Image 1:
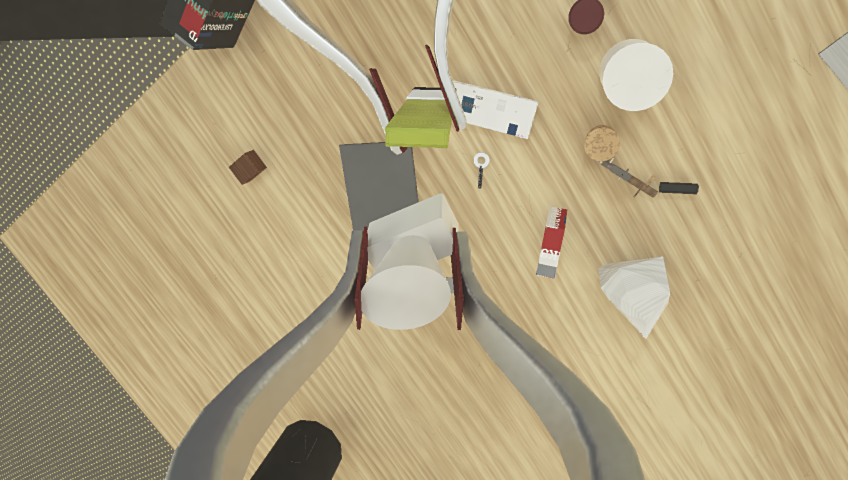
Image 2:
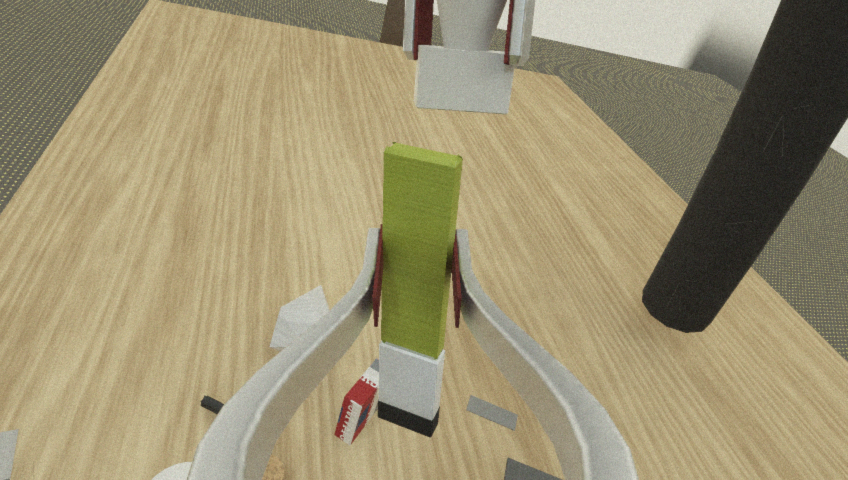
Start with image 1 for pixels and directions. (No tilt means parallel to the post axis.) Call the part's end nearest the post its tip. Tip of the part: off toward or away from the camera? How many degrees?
Toward, 8°

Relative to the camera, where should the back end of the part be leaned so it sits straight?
Toward the camera

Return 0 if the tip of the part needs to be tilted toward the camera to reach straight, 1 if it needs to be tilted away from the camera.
1

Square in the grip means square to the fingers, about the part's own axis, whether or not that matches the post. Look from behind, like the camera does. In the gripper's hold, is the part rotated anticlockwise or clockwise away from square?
It's rotated anticlockwise by 27 degrees.

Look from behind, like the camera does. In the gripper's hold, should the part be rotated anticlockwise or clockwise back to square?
It should be rotated clockwise by 27 degrees.

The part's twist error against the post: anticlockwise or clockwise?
The twist error is anticlockwise.

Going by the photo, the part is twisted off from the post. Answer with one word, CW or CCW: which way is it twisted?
CCW

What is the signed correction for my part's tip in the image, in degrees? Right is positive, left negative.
4°

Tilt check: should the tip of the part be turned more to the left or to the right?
right

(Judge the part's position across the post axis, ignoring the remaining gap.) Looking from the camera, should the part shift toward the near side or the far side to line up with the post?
Near side
